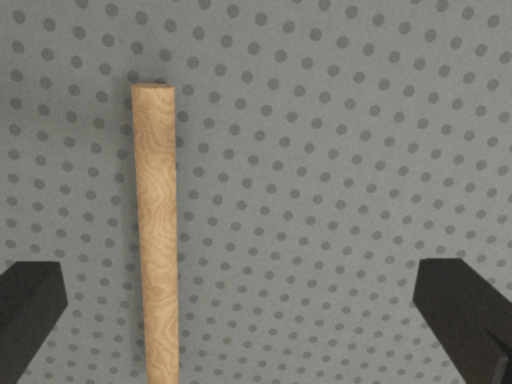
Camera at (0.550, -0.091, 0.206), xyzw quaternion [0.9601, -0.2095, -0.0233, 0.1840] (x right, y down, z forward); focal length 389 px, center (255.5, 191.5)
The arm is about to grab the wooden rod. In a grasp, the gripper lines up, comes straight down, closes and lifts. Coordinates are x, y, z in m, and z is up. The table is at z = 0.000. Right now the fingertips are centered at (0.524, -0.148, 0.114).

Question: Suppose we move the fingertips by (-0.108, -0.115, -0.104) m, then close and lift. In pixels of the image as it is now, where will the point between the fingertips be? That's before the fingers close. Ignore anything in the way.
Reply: (168, 383)

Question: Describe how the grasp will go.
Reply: It's held firmly, and lifts cleanly.

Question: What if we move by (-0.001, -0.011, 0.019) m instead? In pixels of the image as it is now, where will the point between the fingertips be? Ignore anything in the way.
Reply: (256, 362)
